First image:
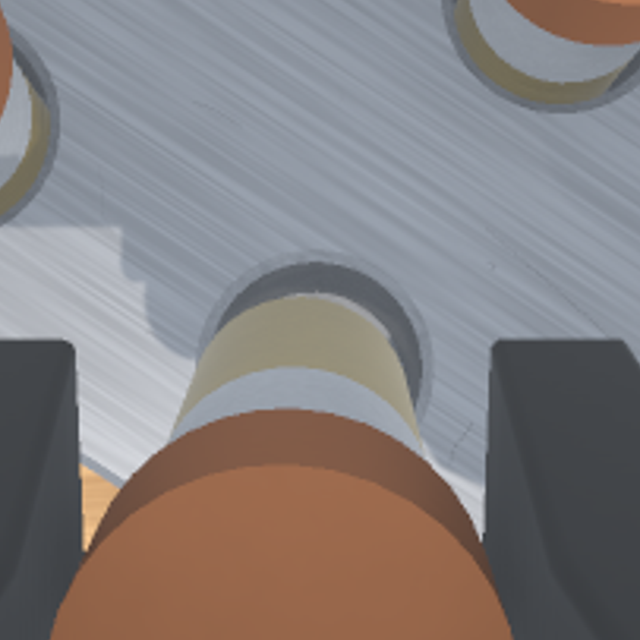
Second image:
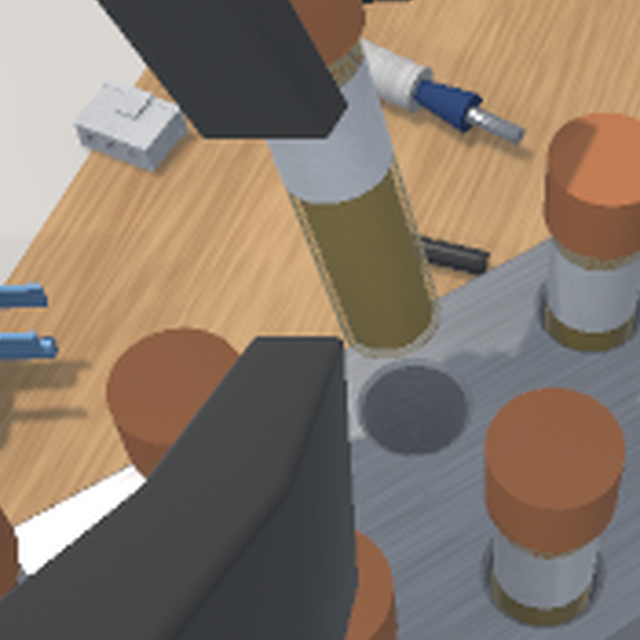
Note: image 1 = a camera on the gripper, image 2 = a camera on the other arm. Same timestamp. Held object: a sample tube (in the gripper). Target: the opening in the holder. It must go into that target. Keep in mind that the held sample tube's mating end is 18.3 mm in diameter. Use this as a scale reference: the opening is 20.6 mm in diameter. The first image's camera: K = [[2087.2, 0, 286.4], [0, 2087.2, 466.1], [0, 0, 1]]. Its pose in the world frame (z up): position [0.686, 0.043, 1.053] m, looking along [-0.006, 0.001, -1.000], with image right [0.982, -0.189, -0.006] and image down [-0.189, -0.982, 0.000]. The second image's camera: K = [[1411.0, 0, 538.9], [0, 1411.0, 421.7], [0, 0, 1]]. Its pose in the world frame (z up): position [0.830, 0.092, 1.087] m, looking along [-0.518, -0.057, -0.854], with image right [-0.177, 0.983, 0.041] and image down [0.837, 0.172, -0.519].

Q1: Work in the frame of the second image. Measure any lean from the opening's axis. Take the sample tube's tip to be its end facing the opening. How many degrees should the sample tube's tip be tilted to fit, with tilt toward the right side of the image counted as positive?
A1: -10°
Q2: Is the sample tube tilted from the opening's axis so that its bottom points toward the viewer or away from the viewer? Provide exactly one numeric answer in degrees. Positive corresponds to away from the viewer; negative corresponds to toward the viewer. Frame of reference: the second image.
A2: -6
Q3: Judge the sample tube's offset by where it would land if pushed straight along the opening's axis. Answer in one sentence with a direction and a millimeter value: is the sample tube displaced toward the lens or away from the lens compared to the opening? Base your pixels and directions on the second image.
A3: It is displaced 3 mm away from the lens.
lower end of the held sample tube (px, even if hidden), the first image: (299, 403)
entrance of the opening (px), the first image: (315, 368)
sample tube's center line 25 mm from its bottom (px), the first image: (295, 461)
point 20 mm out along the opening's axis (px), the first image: (316, 357)
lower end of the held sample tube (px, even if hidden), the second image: (393, 322)
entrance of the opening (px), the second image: (414, 406)
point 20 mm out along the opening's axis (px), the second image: (411, 348)
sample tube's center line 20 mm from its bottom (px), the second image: (366, 247)
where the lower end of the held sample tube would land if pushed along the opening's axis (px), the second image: (398, 393)
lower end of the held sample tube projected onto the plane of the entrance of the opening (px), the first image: (299, 411)
